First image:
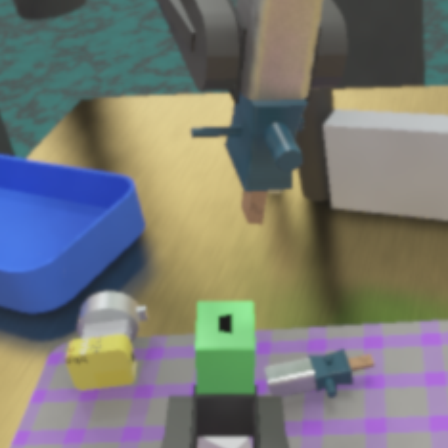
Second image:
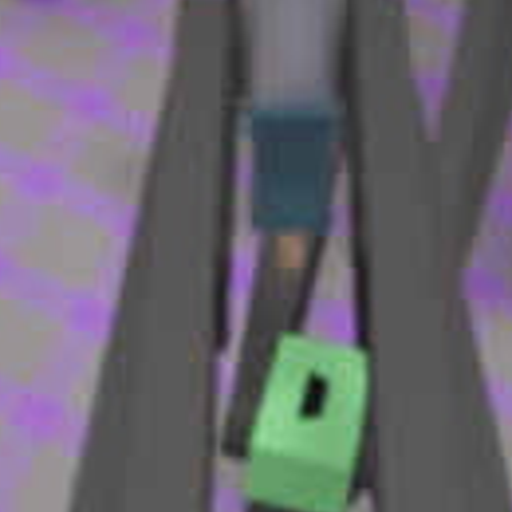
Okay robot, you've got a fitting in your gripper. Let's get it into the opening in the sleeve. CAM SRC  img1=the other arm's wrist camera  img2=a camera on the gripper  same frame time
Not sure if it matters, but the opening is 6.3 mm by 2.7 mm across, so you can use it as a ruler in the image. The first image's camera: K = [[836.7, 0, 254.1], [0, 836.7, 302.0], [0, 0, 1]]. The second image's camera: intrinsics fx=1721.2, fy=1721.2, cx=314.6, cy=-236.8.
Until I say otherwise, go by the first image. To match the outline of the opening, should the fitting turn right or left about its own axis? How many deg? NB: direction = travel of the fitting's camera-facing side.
Left, 13°

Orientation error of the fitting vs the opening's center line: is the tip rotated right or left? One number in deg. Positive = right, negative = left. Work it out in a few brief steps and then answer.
Tip at (251, 215)
30 mm back along its center line: (273, 47)
If it were straight, that would be at (255, 39)
The difference has a component of 17.7 px right
At about 6.84 px/mm, that's 17.7 / 6.84 = 2.6 mm
Its rear end leans asin(2.6 / 30) = 5° that way, so its tip points left
Answer: -5

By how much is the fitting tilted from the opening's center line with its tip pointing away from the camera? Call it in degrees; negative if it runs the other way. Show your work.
If it were straight, the fitting would be seen about 59° from end-on
It's seen about 54° from end-on
Its rear end leans 59 - 54 = 5° toward the camera, so its tip points away from the camera
Answer: 5
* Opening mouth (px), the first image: (225, 323)
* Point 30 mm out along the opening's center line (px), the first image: (225, 180)
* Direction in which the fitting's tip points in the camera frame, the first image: [-0.11, 0.74, 0.66]
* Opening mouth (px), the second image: (314, 396)
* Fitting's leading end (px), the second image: (291, 249)
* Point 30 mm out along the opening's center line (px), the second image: (334, 226)
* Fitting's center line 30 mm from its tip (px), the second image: (291, 22)
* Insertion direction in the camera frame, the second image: [-0.07, 0.79, 0.61]
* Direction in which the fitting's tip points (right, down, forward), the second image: [-0.01, 0.86, 0.52]
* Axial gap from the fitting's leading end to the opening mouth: 23.9 mm
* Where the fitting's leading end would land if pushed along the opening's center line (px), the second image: (279, 382)
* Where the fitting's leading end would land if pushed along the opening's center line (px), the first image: (248, 326)

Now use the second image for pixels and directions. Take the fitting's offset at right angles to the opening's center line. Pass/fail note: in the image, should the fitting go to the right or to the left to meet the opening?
To the right
